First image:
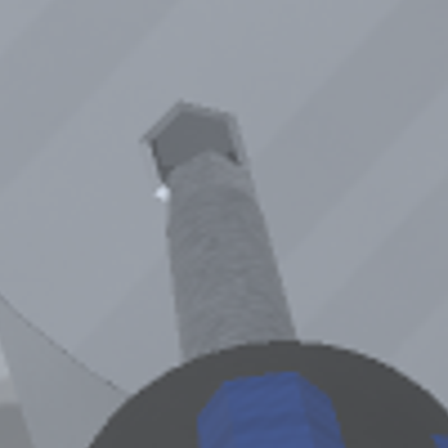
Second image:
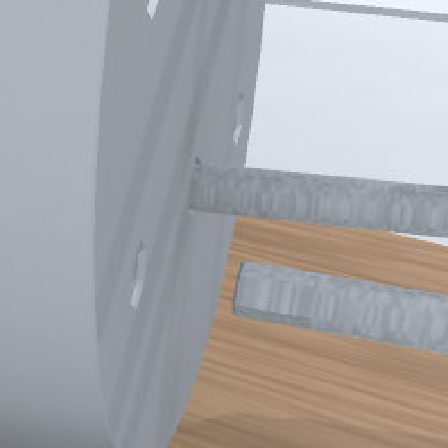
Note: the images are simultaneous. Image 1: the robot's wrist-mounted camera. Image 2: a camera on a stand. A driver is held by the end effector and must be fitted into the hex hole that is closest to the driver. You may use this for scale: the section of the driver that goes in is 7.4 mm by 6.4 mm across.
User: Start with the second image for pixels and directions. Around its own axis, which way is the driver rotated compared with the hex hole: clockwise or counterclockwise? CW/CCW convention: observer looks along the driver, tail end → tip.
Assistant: clockwise
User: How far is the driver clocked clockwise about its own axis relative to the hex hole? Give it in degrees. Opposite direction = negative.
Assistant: 15
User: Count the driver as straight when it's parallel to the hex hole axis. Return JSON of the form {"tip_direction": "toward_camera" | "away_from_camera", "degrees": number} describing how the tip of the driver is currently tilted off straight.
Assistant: {"tip_direction": "toward_camera", "degrees": 3}
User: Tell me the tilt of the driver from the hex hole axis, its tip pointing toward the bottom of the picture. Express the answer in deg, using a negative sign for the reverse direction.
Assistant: -3
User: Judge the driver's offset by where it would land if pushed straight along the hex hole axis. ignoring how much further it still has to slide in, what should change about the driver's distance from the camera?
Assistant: make it closer
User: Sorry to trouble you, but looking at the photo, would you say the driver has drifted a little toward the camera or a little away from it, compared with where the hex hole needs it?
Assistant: away
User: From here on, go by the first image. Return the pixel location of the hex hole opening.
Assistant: [194, 155]
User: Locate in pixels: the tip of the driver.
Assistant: [208, 192]
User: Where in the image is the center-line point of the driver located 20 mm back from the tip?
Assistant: [225, 276]
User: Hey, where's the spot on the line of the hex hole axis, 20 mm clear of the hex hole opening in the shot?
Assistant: [197, 212]
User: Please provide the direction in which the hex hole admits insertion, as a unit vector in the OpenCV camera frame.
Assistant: [-0.04, -0.24, 0.97]
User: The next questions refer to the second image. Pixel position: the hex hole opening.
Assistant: [138, 275]
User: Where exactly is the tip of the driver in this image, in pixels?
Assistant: [236, 287]
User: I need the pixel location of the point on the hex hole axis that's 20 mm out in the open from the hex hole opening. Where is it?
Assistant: [293, 293]
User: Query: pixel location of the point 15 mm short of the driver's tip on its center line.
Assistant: [355, 308]
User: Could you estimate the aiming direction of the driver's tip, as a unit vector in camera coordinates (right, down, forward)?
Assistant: [-0.93, -0.18, 0.33]
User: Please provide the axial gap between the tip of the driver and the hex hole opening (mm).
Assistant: 12.7 mm
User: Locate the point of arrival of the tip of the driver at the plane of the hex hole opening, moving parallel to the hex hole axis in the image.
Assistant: [139, 276]
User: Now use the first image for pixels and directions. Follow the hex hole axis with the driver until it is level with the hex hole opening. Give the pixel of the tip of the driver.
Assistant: [206, 158]
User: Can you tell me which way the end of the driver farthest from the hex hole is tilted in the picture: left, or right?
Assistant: Right
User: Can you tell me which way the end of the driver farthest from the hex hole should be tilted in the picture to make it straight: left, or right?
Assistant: Left
